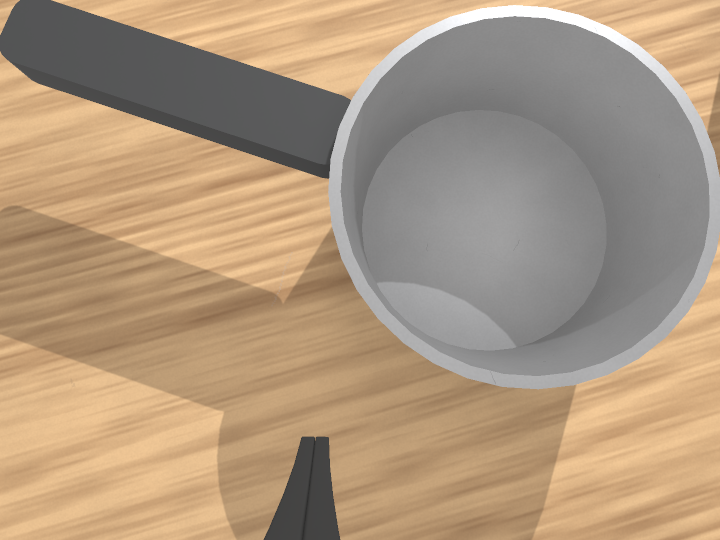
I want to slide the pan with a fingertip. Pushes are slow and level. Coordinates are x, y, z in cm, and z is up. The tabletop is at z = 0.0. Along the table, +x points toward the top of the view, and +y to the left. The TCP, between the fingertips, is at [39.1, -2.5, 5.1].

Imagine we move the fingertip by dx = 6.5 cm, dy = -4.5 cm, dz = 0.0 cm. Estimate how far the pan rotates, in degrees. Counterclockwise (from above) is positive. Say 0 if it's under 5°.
0

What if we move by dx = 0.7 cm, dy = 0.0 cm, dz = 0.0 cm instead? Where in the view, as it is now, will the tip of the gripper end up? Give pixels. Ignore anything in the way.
[316, 431]

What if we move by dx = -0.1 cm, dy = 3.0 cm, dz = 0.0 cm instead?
[206, 461]
